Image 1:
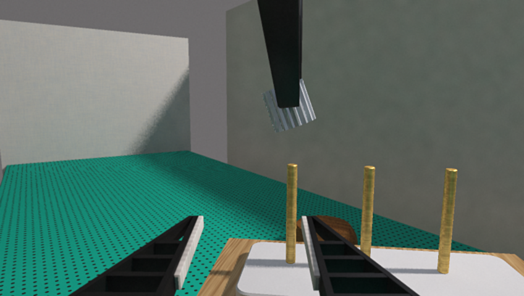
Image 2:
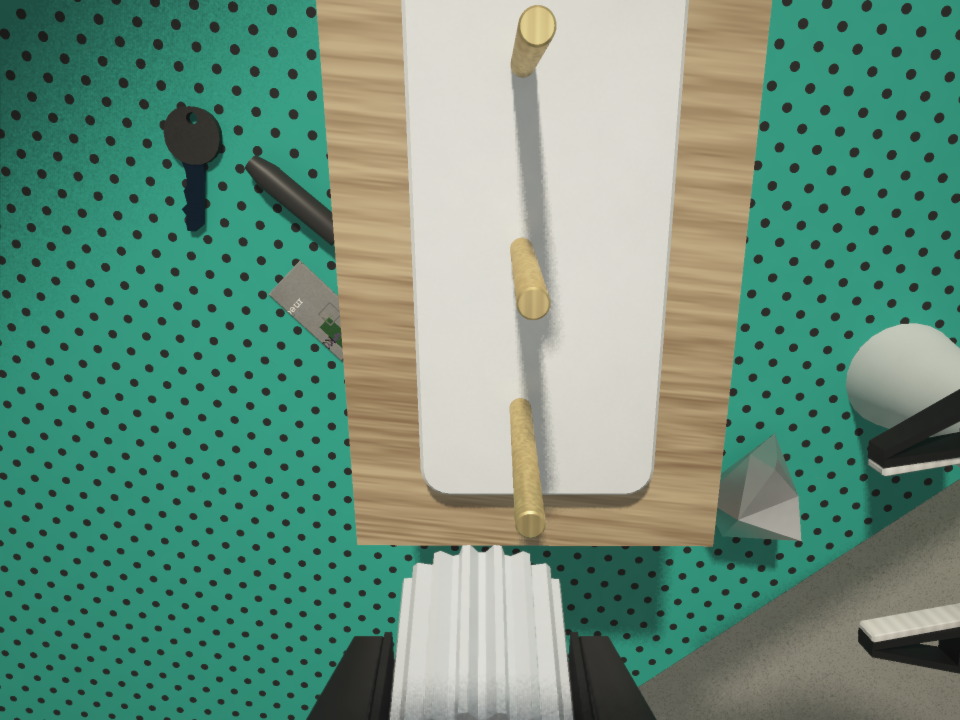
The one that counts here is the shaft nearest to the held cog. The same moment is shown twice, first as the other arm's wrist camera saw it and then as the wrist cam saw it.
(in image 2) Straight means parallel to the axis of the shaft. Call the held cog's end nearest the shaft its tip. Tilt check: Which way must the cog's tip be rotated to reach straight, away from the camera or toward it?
The tip must be rotated 20° away from the camera.
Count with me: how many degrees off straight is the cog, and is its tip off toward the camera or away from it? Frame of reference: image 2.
20 degrees, toward the camera.
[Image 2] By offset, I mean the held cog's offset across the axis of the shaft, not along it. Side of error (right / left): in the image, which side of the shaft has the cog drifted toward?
Left
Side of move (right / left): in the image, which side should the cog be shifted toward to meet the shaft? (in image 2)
Right
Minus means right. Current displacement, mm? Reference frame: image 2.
7.9 mm
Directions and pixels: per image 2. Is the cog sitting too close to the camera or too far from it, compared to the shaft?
Too close
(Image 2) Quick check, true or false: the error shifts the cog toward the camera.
True
